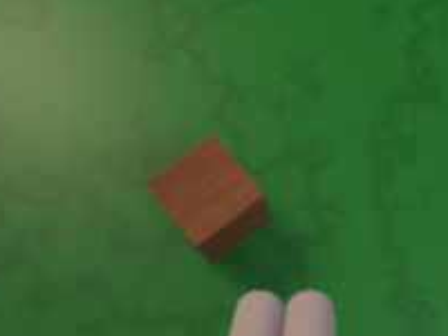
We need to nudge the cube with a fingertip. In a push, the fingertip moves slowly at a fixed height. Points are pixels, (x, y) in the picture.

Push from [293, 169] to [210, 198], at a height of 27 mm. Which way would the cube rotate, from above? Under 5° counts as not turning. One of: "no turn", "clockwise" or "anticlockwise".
clockwise
